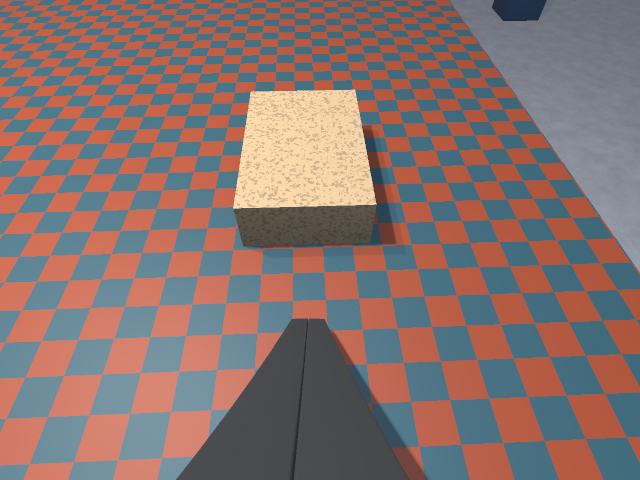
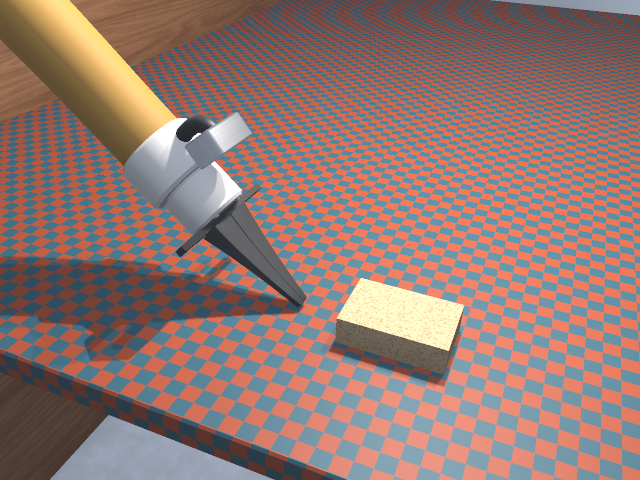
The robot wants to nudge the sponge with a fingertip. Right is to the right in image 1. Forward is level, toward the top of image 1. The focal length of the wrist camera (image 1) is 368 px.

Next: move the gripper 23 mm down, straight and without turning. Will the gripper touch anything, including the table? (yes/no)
yes
